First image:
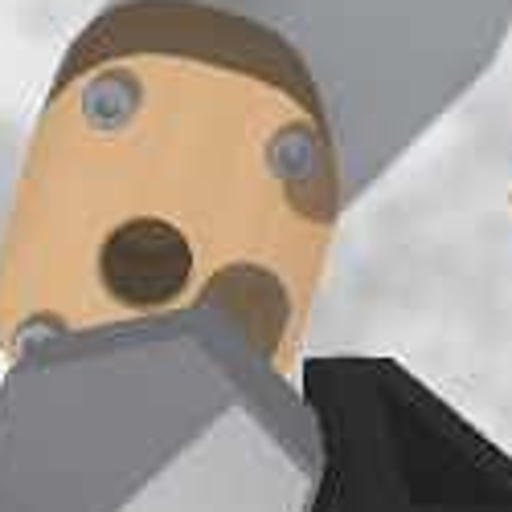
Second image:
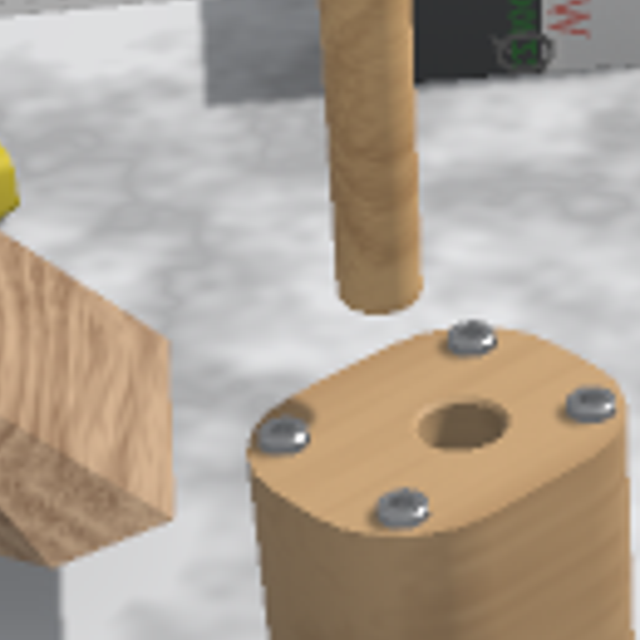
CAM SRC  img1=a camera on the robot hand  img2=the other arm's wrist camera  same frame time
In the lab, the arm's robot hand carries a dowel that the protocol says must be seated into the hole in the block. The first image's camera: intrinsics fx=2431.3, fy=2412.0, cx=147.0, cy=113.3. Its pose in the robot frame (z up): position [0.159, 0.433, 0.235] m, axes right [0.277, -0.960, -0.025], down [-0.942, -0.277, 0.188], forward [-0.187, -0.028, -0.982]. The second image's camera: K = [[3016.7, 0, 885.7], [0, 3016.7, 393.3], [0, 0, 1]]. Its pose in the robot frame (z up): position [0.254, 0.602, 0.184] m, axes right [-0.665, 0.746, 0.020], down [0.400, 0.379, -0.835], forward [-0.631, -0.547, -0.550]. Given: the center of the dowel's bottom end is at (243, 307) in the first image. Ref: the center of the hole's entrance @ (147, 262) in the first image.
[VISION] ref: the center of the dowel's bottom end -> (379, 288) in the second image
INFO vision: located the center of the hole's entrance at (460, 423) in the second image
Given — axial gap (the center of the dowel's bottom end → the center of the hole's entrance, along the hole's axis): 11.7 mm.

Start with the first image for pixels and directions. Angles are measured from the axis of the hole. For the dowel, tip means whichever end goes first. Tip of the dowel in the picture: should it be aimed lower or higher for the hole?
higher
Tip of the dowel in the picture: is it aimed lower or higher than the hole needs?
lower
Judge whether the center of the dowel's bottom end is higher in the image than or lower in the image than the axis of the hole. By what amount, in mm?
lower, 0.8 mm
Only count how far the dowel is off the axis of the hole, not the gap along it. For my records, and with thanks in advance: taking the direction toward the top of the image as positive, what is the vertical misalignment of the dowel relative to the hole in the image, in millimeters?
-0.8 mm
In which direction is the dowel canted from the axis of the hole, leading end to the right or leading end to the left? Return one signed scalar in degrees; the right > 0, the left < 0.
+5.9
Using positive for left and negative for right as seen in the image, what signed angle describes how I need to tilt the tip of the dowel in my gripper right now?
5.9°
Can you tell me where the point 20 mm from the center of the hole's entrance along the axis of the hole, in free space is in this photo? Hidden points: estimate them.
(140, 325)
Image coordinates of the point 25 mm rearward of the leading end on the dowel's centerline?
(213, 365)
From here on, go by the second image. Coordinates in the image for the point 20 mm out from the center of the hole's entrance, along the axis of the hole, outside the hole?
(447, 233)
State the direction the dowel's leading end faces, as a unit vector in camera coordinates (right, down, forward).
[-0.07, 0.75, 0.65]
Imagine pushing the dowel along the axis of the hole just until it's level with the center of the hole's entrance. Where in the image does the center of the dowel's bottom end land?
(388, 395)
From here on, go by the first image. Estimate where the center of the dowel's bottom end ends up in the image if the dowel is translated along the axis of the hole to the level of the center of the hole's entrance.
(242, 272)
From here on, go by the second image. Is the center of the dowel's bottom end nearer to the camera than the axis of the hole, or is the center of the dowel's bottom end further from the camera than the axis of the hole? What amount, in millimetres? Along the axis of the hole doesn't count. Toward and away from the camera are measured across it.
further, 5.4 mm
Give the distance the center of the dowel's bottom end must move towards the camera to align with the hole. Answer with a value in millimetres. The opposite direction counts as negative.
+5.4
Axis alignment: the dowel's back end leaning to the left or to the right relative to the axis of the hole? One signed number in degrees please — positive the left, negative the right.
-1.6
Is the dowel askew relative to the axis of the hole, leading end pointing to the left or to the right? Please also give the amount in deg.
left, 1.6 degrees
